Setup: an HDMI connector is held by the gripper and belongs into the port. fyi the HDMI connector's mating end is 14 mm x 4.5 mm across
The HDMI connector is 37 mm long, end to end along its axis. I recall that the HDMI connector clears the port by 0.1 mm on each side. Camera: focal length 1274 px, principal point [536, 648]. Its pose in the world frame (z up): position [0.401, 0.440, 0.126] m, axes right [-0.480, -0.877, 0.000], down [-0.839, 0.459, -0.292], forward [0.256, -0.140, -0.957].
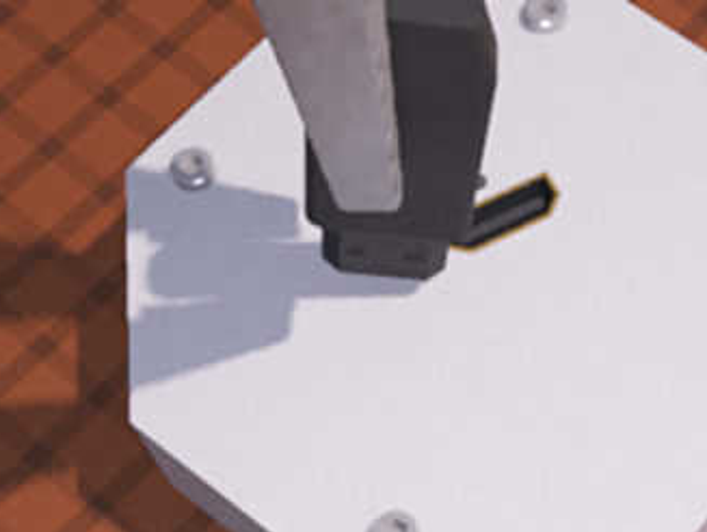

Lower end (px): [383, 261]
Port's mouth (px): [500, 216]
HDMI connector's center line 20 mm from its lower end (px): [394, 137]
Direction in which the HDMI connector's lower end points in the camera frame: [-0.17, 0.32, 0.93]
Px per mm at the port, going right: 8.7
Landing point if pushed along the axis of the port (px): [384, 268]

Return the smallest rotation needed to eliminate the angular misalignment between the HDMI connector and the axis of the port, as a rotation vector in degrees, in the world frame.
[-9, 3, 0]

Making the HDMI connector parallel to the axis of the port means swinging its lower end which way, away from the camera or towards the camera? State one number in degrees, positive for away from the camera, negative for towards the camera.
1

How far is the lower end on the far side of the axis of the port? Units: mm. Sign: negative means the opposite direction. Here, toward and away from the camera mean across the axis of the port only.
-5.2

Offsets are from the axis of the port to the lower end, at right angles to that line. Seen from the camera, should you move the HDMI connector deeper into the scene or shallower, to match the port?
Deeper

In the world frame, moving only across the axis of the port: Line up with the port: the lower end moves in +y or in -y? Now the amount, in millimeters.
14.8 mm -y

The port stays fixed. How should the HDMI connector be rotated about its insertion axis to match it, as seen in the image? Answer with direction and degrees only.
counterclockwise 29 degrees

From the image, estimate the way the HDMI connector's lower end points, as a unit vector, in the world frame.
[0.05, 0.16, -0.99]

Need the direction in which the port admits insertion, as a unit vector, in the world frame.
[0.00, 0.00, -1.00]
